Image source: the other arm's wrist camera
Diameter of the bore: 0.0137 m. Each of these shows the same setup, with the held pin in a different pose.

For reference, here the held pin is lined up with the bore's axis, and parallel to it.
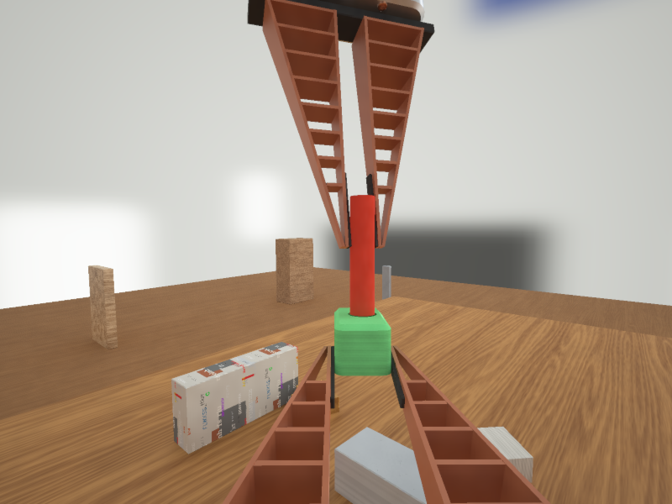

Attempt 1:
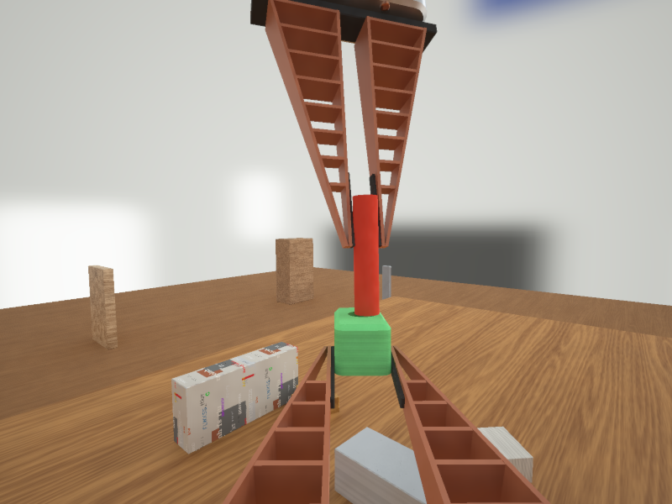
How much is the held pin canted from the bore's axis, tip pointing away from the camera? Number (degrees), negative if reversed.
1
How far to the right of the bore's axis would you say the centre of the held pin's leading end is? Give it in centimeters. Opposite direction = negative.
0.22
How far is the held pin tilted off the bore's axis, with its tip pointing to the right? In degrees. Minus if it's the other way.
1
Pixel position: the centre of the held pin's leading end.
[367, 313]
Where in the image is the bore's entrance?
[362, 314]
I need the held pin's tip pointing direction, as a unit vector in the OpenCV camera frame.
[0.02, 1.00, 0.03]

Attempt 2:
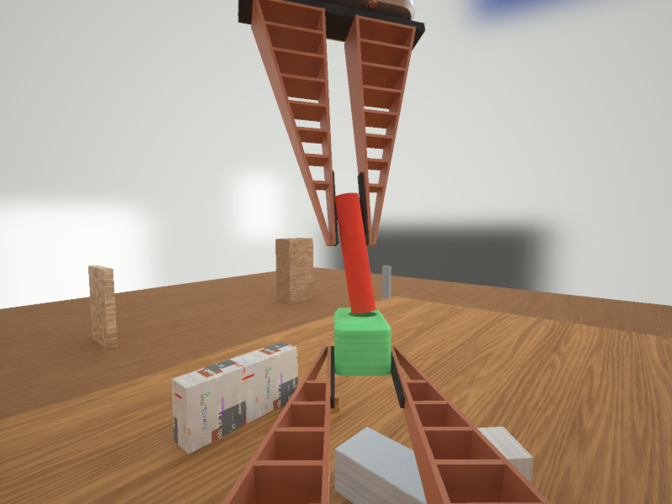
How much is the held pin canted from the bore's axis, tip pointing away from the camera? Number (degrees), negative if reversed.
-4
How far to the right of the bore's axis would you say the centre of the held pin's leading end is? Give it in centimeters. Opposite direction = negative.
0.07
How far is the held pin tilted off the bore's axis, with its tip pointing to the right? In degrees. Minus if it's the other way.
9
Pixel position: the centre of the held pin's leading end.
[363, 311]
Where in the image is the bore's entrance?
[362, 314]
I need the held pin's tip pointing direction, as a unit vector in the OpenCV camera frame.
[0.15, 0.99, -0.06]

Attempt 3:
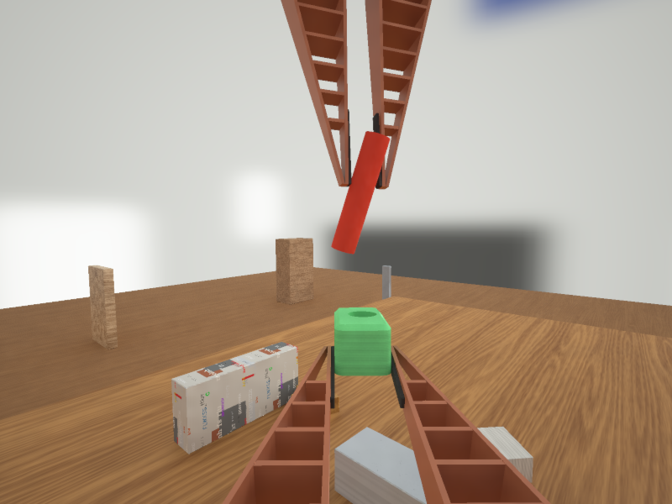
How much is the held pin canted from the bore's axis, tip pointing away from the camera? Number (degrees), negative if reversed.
8
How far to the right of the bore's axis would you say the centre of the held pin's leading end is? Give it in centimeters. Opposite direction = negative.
-0.93
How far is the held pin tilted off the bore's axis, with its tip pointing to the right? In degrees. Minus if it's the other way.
-17
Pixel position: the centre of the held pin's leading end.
[342, 249]
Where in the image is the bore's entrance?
[362, 314]
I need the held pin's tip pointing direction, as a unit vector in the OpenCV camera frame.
[-0.29, 0.94, 0.17]

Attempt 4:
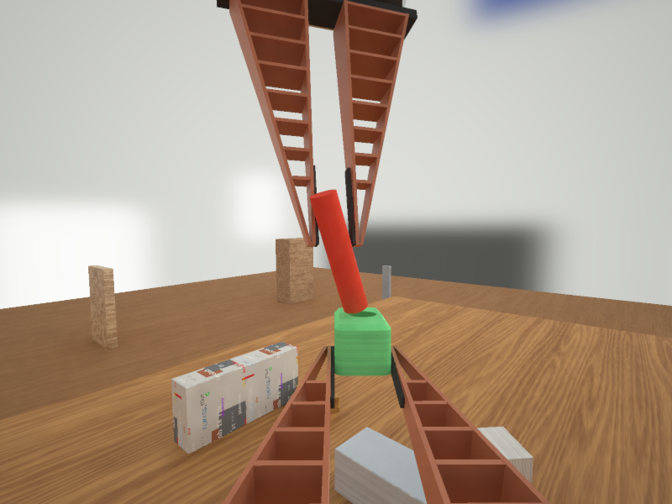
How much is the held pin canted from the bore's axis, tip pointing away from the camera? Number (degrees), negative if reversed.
19
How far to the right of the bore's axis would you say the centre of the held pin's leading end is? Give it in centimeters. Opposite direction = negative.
-0.31
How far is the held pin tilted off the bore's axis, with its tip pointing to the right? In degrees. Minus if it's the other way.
14
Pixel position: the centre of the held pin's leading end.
[355, 306]
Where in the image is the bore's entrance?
[362, 314]
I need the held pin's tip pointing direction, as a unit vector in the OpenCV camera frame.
[0.27, 0.91, 0.32]

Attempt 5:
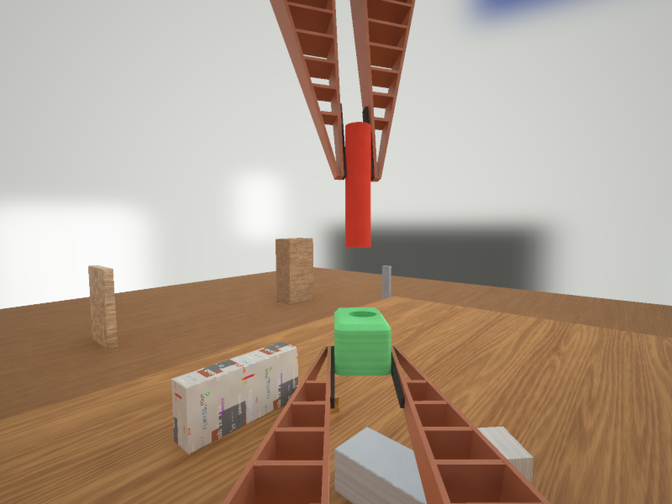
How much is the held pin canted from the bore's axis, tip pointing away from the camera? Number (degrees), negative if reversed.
0
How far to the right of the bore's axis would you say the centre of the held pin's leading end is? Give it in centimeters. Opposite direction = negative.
-0.20
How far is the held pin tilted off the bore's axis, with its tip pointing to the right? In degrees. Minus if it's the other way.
0
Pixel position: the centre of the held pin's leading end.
[357, 247]
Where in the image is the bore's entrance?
[362, 314]
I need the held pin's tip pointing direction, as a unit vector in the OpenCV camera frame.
[0.00, 1.00, 0.02]

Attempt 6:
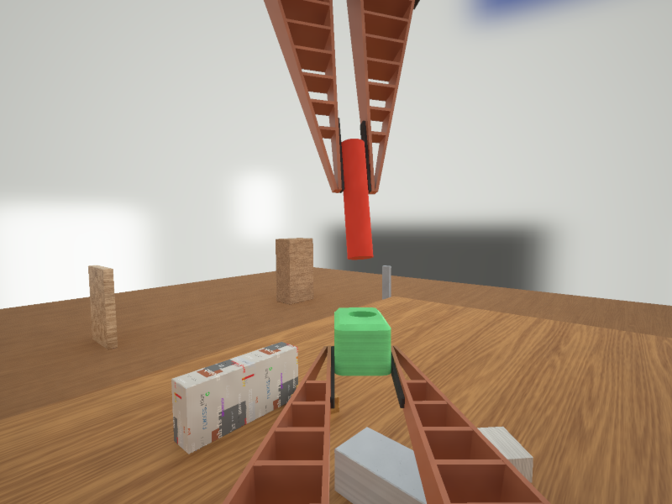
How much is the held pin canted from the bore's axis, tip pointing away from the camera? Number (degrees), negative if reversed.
-10
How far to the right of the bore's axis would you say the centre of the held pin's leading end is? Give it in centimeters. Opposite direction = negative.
-0.09
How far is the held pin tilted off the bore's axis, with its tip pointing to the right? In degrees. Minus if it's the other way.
4
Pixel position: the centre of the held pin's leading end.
[360, 257]
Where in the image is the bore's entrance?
[362, 314]
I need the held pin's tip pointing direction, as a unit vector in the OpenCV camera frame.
[0.06, 0.99, -0.15]

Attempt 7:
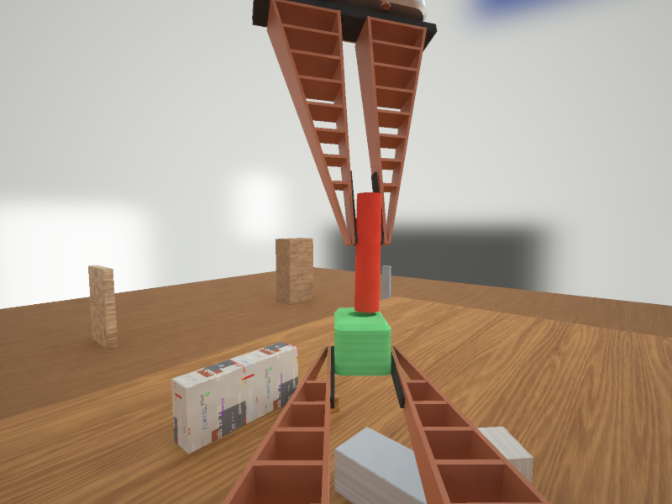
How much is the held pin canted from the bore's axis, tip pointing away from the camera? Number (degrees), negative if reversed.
1
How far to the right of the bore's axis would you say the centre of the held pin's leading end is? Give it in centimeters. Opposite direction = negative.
0.21
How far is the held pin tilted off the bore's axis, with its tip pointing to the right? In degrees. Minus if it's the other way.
-1
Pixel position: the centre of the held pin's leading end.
[366, 310]
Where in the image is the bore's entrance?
[362, 314]
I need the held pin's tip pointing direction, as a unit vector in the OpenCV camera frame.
[-0.02, 1.00, 0.04]
